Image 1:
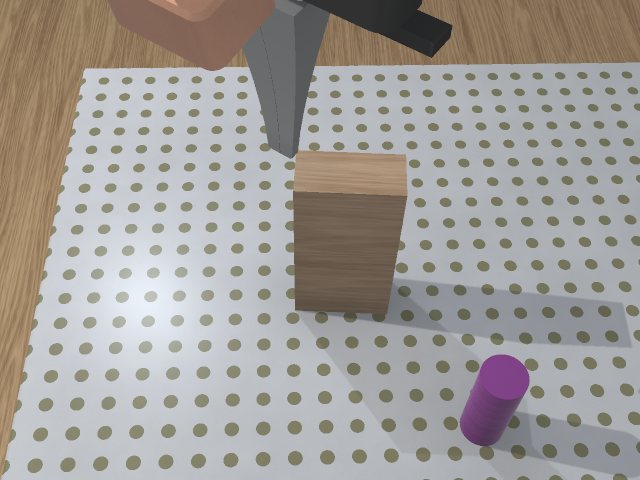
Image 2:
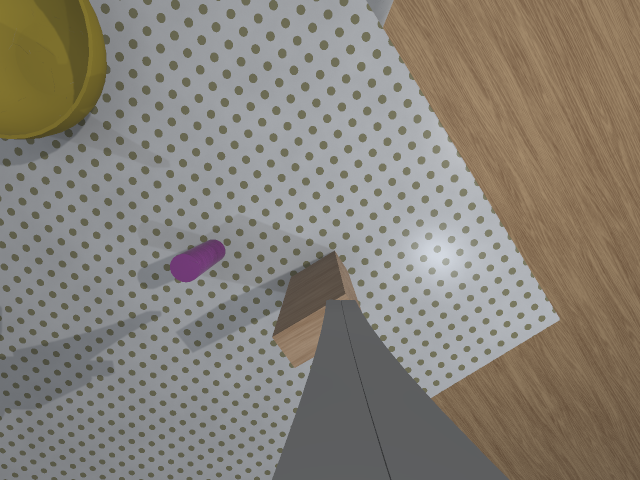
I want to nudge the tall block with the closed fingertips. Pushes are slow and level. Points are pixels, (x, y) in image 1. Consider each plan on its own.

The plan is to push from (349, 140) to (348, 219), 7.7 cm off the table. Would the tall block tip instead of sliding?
Yes.

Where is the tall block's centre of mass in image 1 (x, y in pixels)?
(345, 239)

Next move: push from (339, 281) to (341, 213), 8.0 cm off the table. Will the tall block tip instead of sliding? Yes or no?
Yes
